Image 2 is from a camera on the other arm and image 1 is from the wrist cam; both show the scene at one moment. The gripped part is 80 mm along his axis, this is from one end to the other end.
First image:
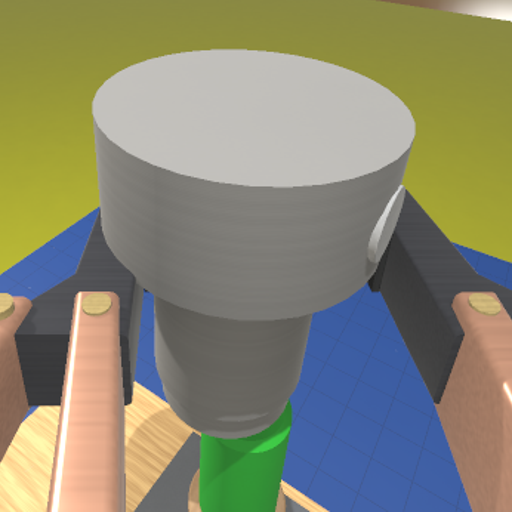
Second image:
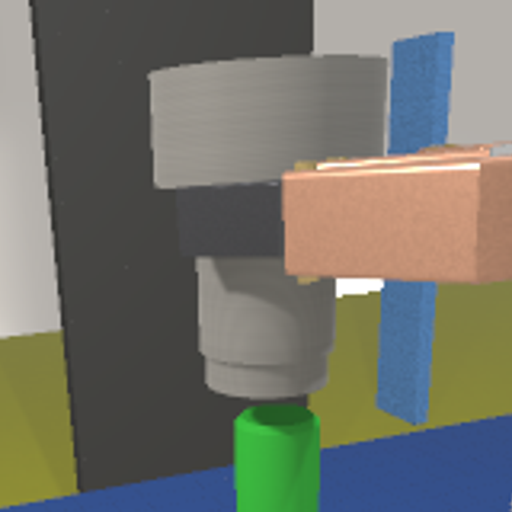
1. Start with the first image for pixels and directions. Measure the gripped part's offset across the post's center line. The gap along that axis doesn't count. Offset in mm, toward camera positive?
1.3 mm

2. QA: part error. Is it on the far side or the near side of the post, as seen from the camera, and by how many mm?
Near side, 1.3 mm

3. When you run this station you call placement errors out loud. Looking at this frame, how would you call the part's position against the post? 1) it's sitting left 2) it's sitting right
1

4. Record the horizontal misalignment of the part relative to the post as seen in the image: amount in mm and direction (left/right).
6.5 mm left
